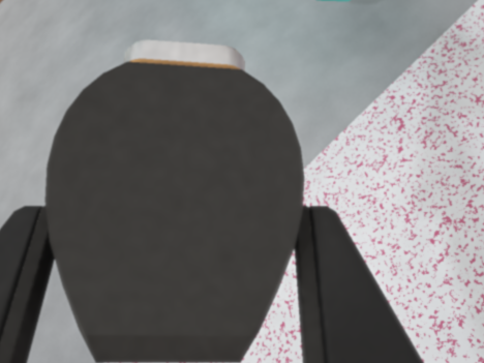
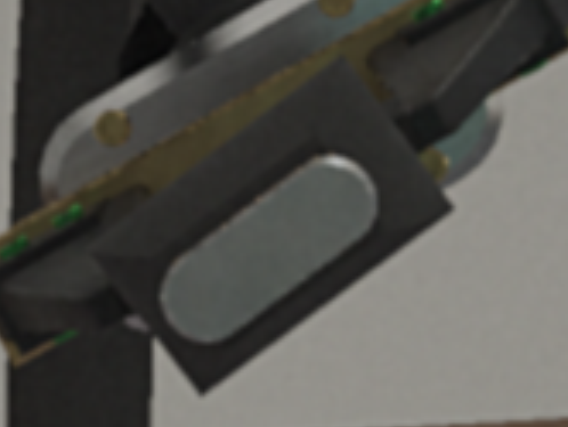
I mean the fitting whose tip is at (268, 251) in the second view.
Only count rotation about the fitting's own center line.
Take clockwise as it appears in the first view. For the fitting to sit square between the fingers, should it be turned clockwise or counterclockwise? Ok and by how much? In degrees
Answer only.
Counterclockwise, 7 degrees
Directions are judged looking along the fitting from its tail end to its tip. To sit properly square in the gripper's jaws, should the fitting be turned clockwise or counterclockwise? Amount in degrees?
Counterclockwise, 7 degrees
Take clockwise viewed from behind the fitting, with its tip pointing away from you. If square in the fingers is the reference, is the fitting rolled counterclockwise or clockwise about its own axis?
Clockwise
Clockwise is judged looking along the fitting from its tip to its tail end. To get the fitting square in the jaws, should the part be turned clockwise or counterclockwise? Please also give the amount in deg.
Clockwise, 7 degrees
